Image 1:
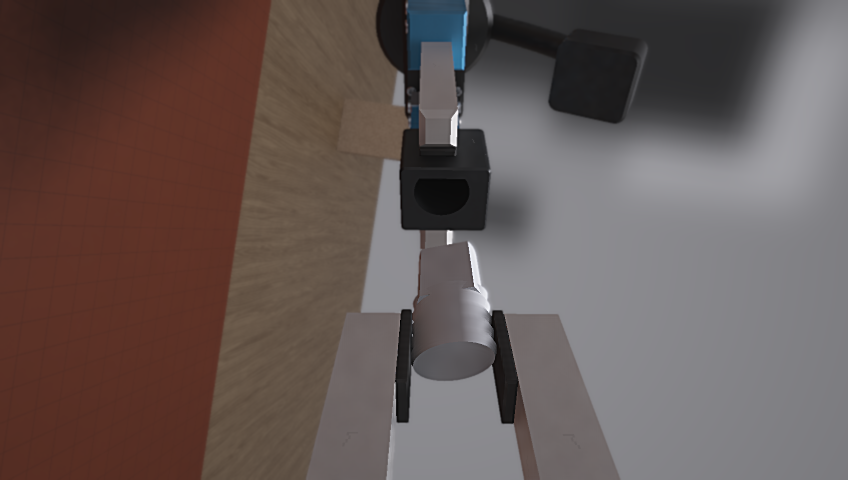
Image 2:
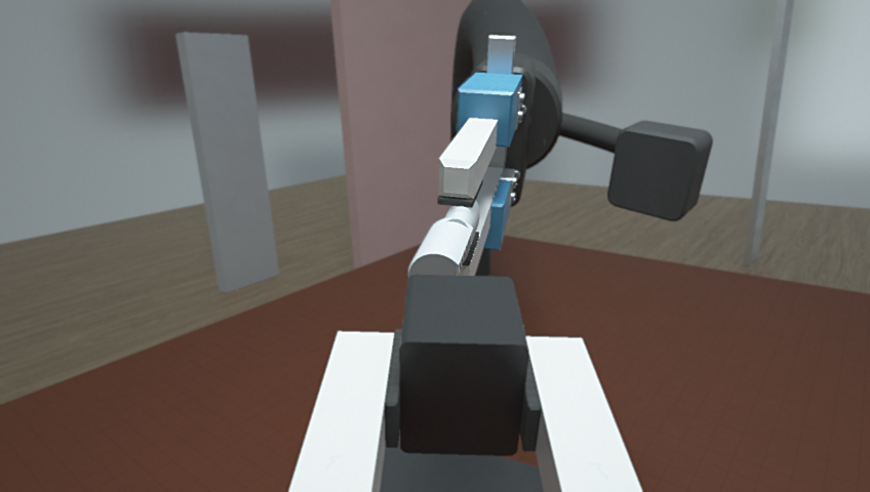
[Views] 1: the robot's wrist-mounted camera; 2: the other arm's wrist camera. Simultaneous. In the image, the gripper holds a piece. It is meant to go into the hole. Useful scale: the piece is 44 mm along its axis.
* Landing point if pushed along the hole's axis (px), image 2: (435, 322)

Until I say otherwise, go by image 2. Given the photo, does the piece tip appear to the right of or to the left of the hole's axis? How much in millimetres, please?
Left, 8 mm

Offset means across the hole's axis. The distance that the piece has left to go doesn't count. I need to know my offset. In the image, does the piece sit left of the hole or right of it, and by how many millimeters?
Left of it, 8 mm

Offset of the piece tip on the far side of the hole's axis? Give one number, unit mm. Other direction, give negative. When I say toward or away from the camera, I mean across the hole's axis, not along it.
-2

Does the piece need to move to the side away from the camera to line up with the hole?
Yes

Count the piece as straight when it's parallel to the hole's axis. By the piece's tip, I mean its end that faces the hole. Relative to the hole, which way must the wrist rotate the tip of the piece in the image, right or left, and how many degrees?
Right, 11 degrees

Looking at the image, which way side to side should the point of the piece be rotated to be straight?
Right
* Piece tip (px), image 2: (436, 279)
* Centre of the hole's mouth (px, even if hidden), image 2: (471, 329)
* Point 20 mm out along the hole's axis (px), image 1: (443, 233)
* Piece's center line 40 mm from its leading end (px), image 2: (461, 222)
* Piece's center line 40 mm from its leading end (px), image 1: (453, 349)

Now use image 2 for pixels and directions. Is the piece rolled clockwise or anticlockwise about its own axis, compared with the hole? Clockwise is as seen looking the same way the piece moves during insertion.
Anticlockwise

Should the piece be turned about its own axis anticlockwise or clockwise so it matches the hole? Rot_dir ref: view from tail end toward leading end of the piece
Clockwise
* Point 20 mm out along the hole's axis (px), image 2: (468, 286)
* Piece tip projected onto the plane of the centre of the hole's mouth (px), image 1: (445, 215)
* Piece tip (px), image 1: (447, 258)
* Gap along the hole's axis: 21 mm
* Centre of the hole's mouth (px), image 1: (441, 192)

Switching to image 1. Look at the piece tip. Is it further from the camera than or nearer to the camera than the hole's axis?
Further

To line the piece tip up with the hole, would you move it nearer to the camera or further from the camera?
Nearer
